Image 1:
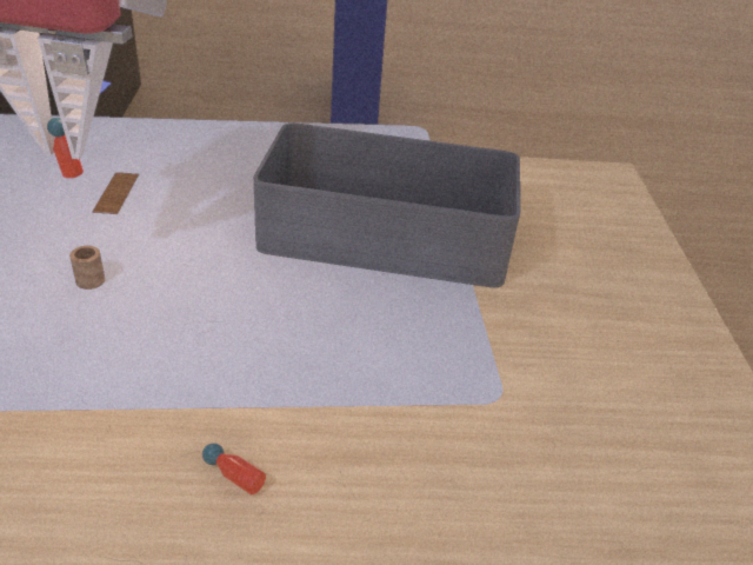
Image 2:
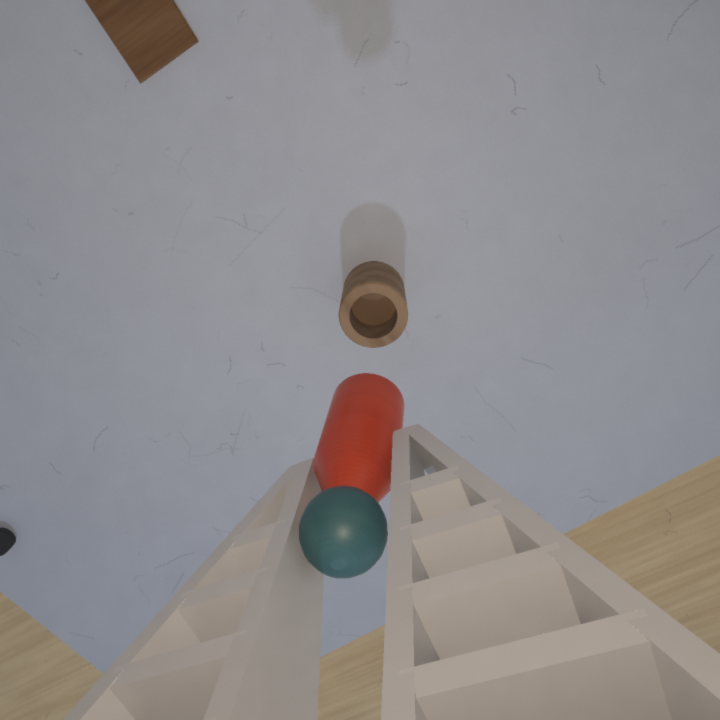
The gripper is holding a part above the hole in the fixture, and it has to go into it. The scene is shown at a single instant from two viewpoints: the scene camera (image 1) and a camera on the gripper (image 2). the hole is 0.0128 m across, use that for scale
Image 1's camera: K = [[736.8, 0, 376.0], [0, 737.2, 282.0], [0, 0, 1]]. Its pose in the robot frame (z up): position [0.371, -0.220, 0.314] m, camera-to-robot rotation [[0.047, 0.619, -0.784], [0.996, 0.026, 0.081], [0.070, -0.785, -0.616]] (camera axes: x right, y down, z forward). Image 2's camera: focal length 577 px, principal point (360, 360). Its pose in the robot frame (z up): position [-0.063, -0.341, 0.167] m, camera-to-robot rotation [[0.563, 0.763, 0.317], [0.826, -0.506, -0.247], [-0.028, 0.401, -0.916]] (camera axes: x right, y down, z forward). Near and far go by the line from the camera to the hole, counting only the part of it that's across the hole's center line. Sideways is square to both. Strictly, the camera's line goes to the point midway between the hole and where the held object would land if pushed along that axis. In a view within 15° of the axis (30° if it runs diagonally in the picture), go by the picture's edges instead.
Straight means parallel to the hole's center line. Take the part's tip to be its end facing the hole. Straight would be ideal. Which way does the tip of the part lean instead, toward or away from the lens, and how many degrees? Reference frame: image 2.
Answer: Toward the lens, 4°
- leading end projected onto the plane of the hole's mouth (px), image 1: (89, 250)
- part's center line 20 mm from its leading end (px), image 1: (63, 143)
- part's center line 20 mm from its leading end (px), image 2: (353, 477)
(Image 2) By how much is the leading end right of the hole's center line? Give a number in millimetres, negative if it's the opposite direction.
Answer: -0.5
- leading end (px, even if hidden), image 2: (368, 403)
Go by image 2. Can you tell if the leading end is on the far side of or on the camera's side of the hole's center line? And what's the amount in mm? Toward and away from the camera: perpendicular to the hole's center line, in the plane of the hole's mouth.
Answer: 4.0 mm to the camera's side
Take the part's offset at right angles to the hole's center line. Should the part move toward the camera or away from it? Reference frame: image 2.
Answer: away
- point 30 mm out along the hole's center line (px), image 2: (372, 361)
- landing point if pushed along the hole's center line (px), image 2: (371, 301)
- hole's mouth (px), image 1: (84, 253)
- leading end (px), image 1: (73, 173)
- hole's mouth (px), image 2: (373, 316)
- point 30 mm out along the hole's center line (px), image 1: (76, 214)
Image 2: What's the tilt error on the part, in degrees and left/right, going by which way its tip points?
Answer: 5° right
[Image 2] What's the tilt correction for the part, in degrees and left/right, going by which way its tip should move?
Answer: 5° left
